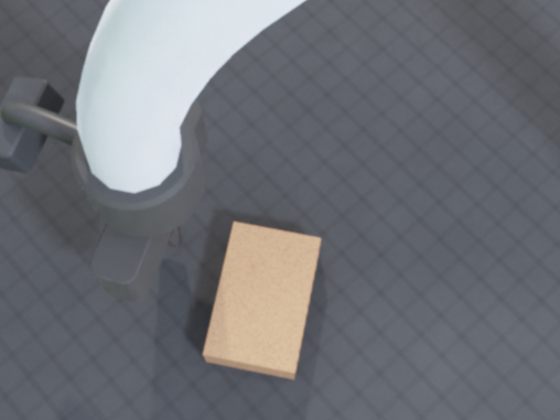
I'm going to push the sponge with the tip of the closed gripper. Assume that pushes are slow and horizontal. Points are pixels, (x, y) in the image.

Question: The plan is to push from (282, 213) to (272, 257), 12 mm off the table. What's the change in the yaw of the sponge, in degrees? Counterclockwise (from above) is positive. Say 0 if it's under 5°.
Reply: 0
